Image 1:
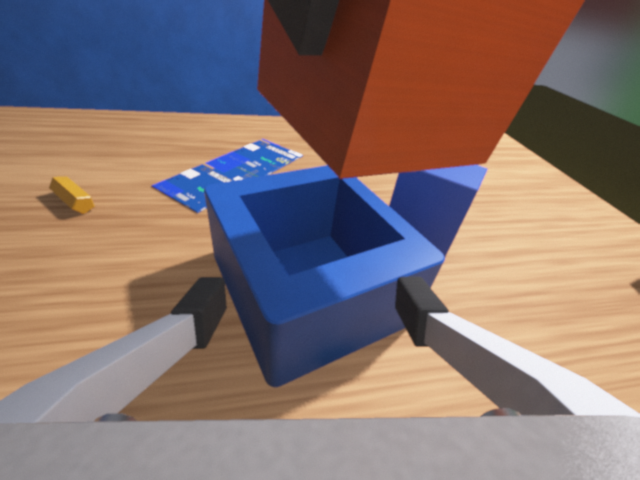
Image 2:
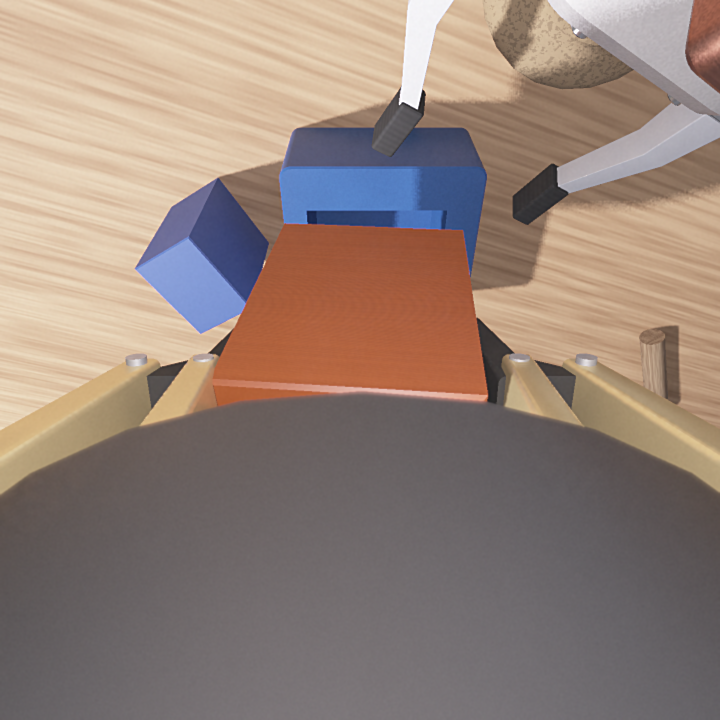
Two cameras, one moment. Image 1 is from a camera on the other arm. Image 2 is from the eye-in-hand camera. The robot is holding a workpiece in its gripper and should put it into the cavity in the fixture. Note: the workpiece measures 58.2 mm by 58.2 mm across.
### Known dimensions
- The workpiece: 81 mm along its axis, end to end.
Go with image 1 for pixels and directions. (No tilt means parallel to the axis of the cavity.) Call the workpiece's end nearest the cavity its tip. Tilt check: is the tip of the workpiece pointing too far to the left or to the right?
left
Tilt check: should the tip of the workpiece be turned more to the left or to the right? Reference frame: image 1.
right
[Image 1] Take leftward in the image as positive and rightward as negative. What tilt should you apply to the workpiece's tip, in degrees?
-6°
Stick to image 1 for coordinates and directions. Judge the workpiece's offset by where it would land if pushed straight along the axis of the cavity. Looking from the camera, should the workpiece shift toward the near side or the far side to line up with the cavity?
Far side
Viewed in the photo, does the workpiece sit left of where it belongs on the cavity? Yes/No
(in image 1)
No
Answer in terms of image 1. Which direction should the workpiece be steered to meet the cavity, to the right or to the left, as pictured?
It should be steered to the left.
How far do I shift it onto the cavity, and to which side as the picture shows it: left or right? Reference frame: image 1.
13.4 mm to the left
